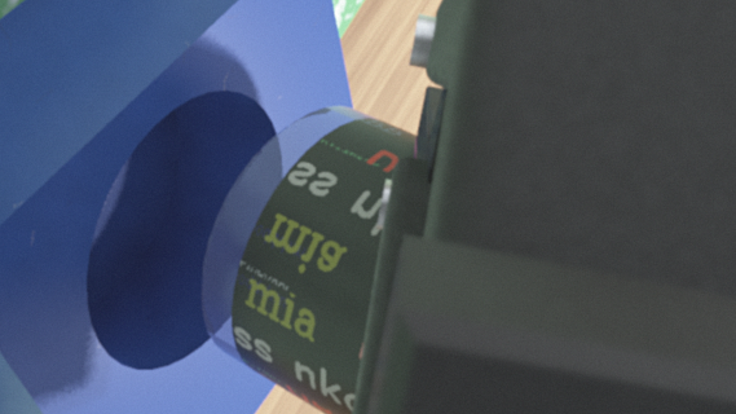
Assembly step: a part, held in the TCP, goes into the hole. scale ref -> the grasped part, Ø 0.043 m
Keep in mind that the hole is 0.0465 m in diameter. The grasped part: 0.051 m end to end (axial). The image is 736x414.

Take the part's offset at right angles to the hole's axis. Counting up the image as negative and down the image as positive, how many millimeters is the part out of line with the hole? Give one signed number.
-5.6 mm
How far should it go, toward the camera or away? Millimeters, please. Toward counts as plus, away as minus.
+4.3 mm
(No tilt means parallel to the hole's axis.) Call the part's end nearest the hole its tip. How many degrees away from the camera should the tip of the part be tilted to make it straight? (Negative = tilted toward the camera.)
-2.2°
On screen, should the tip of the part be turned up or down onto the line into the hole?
down
